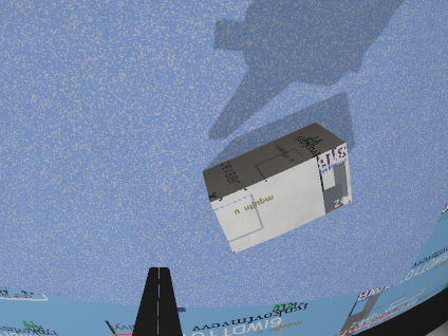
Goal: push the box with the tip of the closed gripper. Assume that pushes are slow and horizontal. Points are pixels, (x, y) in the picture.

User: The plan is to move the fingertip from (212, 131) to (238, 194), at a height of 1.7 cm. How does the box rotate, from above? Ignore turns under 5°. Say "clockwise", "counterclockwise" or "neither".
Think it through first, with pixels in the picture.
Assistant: In the picture, it goes mostly down.
The center of mass is at (278, 186).
The push's line passes left of the center of mass.
Pushing down, left of the center of mass, turns it counterclockwise.
Answer: counterclockwise
